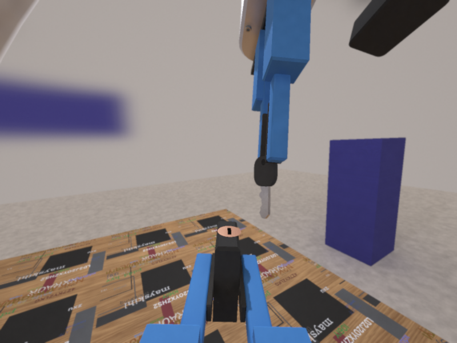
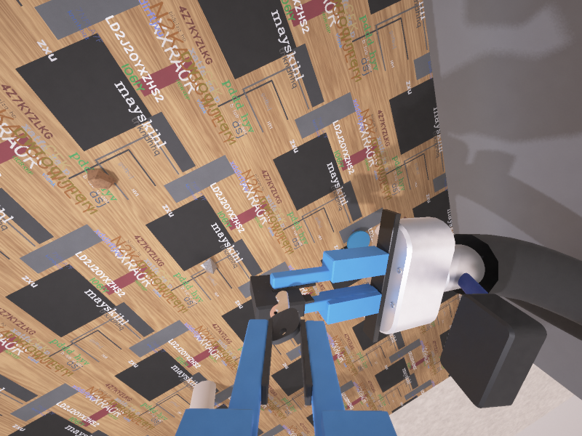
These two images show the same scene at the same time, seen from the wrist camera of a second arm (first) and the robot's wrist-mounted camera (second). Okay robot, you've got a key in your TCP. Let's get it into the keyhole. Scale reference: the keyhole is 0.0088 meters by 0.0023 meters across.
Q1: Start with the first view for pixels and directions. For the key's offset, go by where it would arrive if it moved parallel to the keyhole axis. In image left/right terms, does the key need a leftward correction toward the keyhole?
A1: Yes

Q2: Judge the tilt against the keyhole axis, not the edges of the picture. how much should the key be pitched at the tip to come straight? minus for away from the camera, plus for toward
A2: -10°

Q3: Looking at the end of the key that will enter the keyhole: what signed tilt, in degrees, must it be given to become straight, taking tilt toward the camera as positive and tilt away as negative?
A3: -10°

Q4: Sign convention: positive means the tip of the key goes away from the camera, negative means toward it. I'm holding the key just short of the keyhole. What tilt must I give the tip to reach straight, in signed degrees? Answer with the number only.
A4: 10

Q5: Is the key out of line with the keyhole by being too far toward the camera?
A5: No

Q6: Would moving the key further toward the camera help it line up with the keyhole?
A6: Yes

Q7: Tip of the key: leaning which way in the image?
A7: Right
